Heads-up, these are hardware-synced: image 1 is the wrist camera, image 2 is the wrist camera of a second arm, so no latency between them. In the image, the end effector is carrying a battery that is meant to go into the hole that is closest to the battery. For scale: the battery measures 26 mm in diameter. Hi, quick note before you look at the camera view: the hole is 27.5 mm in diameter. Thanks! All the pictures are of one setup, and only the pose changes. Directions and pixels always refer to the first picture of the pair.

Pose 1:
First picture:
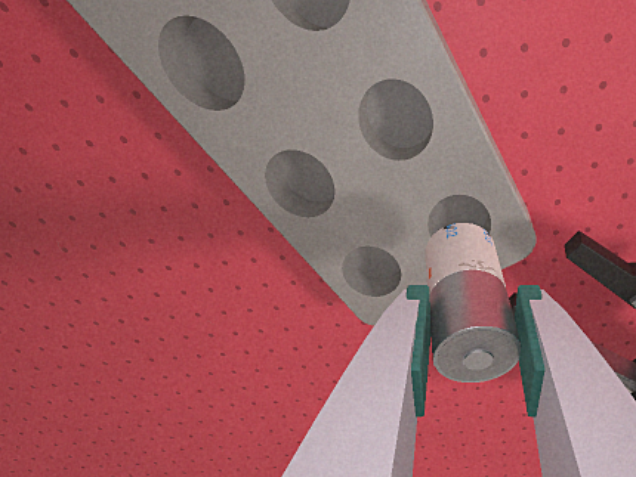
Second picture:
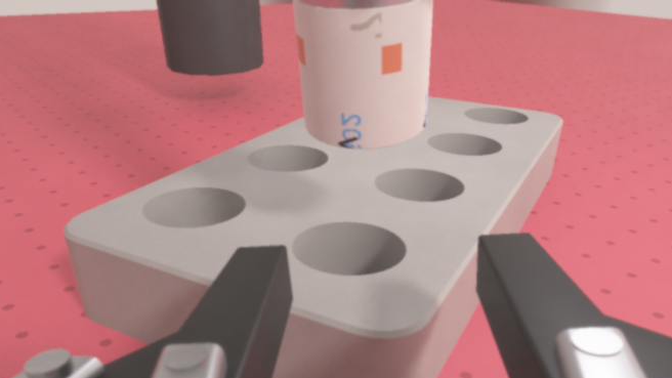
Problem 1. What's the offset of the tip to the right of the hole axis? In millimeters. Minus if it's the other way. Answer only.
0.2
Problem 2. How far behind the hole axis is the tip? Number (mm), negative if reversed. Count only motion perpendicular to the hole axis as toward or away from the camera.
-3.1
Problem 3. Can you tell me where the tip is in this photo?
(460, 252)
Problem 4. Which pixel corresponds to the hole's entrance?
(459, 225)

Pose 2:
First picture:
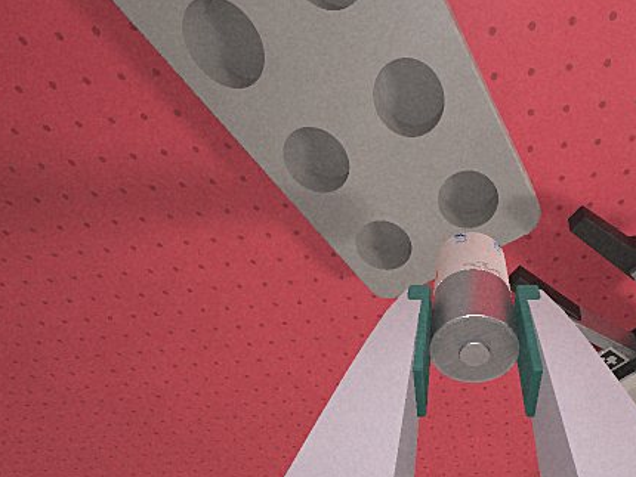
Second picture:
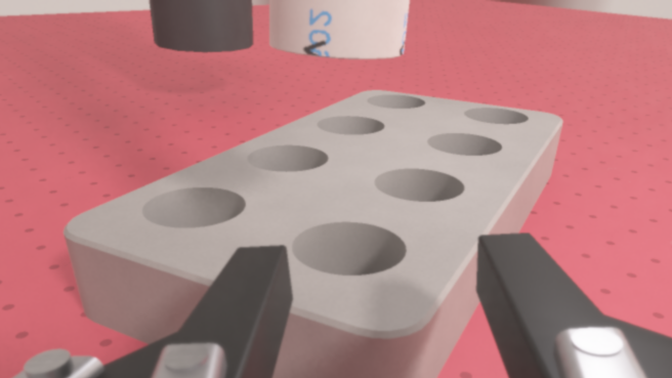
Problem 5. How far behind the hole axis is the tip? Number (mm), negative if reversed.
4.5
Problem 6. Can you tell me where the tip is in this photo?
(470, 263)
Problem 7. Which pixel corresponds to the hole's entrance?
(468, 200)

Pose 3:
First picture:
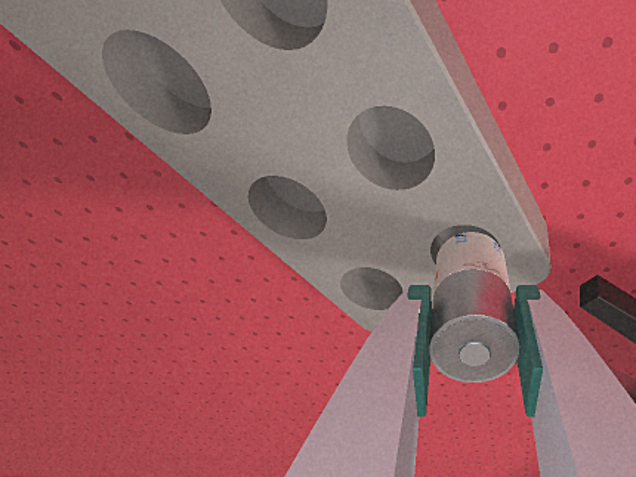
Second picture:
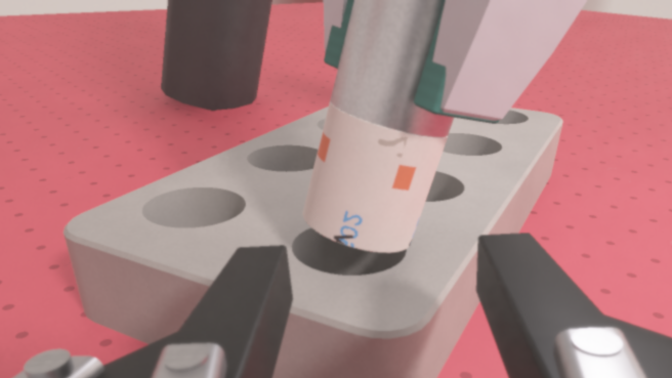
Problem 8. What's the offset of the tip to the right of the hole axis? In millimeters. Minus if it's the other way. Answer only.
2.2
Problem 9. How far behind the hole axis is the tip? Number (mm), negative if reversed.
-0.6
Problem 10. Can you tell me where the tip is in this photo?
(470, 263)
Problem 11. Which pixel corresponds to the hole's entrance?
(465, 253)
